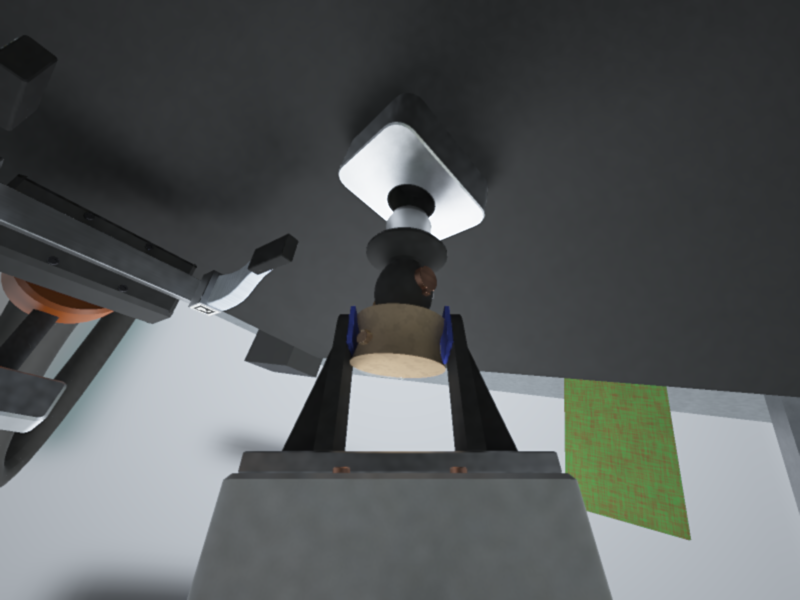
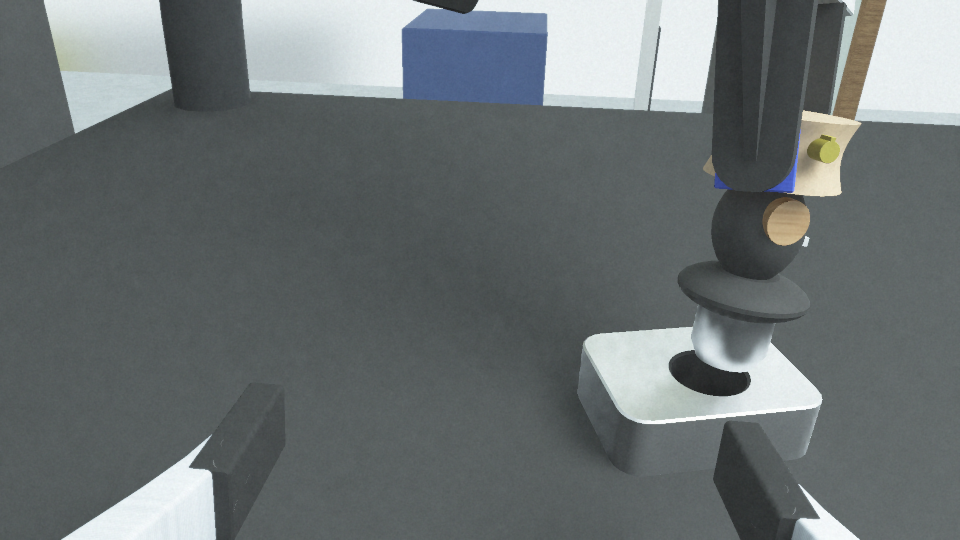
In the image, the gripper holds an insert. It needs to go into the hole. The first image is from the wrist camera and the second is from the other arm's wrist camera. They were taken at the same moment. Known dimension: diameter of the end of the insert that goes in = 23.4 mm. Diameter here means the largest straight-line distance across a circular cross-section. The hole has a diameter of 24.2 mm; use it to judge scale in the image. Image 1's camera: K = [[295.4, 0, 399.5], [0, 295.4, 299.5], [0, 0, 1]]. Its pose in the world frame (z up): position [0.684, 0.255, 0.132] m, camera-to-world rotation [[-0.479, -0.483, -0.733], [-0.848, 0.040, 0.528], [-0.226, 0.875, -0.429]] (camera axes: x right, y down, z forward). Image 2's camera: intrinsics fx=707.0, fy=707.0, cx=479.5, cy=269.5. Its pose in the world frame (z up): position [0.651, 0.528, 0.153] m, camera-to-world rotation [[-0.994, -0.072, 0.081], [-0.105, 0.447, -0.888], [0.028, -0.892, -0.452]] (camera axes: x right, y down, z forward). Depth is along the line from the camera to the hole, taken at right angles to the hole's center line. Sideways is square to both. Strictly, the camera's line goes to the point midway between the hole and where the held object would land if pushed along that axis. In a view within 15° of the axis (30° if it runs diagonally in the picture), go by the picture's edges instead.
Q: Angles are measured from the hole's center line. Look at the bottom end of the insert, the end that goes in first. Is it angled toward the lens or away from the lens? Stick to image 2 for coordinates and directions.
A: toward
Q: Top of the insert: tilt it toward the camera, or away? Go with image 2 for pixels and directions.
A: Toward
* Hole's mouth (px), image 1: [410, 204]
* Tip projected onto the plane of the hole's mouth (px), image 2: [721, 375]
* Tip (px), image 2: [724, 358]
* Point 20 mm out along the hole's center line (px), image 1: [402, 233]
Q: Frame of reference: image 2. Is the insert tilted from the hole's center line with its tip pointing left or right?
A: Left
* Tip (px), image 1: [409, 218]
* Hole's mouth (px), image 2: [709, 372]
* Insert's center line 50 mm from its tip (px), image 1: [402, 304]
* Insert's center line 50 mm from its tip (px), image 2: [762, 208]
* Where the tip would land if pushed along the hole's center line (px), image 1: [412, 209]
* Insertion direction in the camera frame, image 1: [0.23, -0.87, 0.43]
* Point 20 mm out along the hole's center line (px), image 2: [720, 319]
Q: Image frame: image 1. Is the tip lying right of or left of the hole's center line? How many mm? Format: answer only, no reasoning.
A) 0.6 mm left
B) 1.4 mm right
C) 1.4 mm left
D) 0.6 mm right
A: B
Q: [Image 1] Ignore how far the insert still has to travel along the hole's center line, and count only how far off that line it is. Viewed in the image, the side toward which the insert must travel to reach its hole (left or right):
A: Left
